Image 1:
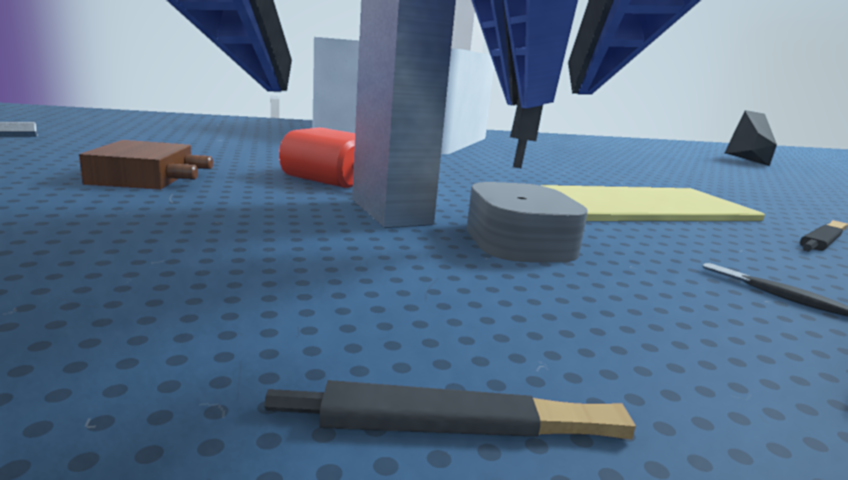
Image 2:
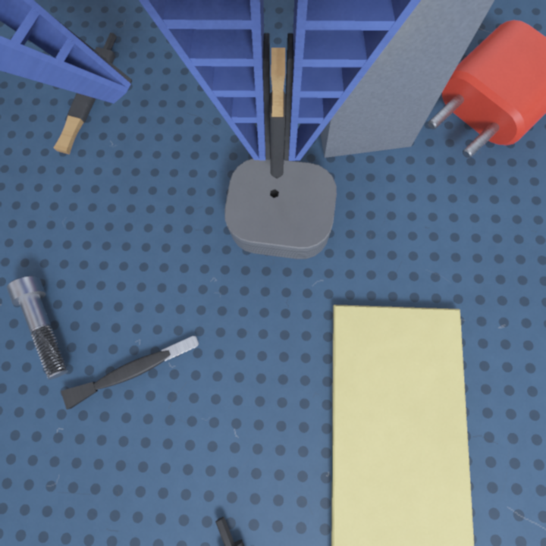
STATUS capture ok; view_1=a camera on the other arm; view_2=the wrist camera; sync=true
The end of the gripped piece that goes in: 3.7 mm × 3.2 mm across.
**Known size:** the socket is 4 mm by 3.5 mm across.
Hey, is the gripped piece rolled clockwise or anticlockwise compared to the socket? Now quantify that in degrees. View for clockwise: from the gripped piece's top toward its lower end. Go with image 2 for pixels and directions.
Anticlockwise, 7 degrees

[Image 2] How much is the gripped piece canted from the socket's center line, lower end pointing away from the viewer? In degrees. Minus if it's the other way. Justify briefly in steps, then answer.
Lower end at (276, 174)
50 mm back along its center line: (277, 100)
If it were straight, that would be at (271, 84)
The difference has a component of 15.8 px toward the viewer
At about 3.49 px/mm, that's 15.8 / 3.49 = 4.5 mm
Its top leans asin(4.5 / 50) = 5° that way, so its lower end points away from the viewer
Final answer: +5

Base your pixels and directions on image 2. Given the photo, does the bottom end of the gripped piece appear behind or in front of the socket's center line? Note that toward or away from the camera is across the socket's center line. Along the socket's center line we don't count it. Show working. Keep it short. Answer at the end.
Image 2: lower end at (276, 174), socket at (274, 193)
Image 1: lower end at (517, 167), socket at (522, 198)
Let g be the gap along the axis, d the offset away from image 2's camera, and s the offset to the right in image 2
s ≈ 1.5 mm
In image 2 it looks 7.0 mm out along the axis: 0.4 g + 0.92 d - 0.01 s = 7.0
In image 1 it looks 10.4 mm out along the axis: 0.97 g - 0.13 d + 0.19 s = 10.4
Solving: g = 10.8 mm, d = 2.9 mm
Final answer: Behind
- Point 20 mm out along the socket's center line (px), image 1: (530, 142)
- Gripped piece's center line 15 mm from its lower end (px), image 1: (526, 124)
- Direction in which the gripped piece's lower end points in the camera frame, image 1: [-0.16, 0.95, 0.27]
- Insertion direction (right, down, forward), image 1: [-0.09, 0.94, 0.33]
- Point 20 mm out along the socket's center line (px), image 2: (272, 170)
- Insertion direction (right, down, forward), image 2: [0.04, 0.21, 0.98]
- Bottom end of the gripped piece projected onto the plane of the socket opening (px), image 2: (277, 186)
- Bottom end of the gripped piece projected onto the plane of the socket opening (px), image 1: (512, 197)

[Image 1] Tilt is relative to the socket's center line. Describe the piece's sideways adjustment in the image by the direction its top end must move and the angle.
Left, 3°

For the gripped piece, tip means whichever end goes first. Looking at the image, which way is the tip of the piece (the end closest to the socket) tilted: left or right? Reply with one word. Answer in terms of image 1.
left
